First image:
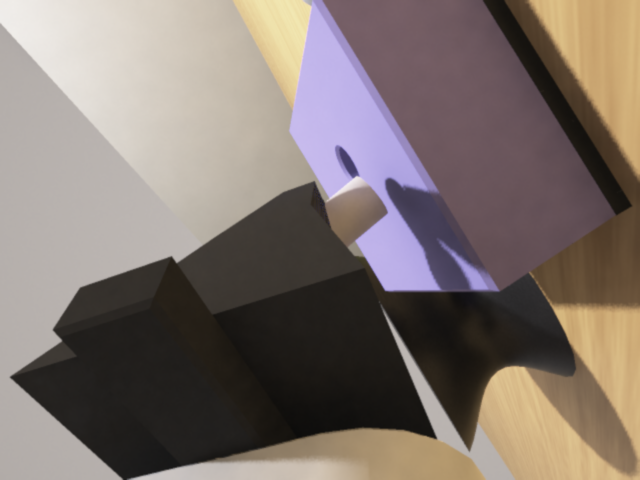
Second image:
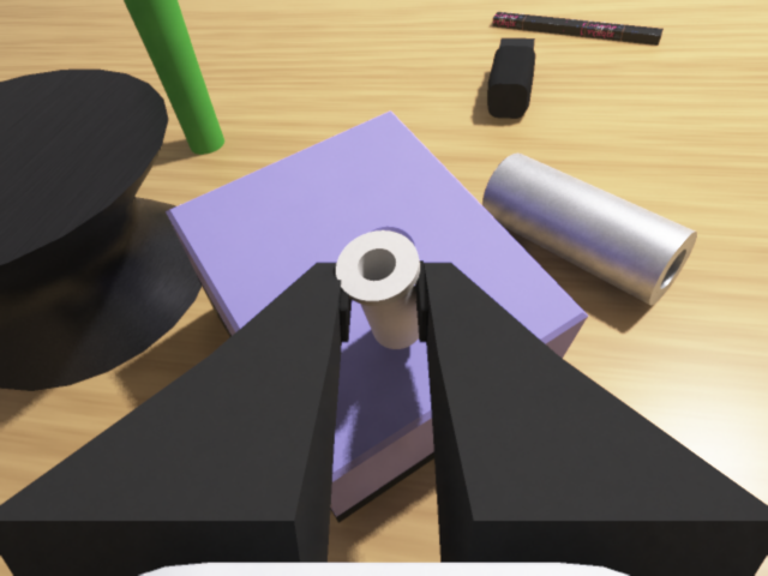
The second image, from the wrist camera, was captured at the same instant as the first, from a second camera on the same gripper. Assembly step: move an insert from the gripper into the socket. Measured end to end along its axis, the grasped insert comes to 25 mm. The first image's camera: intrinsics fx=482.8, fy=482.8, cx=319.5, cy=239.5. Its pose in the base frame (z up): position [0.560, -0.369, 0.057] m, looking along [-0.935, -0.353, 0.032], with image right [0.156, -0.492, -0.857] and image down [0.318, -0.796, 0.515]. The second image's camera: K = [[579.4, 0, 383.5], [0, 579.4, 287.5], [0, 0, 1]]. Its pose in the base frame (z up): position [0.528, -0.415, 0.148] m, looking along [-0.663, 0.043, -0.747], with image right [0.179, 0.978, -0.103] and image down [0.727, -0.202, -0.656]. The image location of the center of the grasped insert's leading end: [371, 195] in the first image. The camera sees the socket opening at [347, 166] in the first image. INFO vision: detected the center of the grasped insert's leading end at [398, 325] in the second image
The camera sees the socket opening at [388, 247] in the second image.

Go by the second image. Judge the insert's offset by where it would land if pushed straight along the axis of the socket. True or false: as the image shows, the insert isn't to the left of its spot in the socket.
True
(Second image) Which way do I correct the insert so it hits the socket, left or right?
left
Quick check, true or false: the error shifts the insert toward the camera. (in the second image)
True
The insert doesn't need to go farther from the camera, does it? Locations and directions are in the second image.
Yes, it does.
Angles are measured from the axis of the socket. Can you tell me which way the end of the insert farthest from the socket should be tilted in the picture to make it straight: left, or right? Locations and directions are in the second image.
Right
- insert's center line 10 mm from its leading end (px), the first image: [340, 221]
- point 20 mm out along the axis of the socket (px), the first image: [288, 200]
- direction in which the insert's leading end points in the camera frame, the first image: [0.77, -0.64, 0.06]
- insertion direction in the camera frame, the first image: [0.85, -0.50, 0.16]
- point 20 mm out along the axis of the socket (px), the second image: [388, 195]
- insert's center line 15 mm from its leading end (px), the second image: [386, 290]
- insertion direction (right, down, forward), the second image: [0.00, 0.53, 0.85]
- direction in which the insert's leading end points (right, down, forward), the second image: [0.18, 0.52, 0.83]
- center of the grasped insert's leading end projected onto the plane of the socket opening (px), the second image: [397, 336]
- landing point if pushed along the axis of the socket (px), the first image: [389, 185]
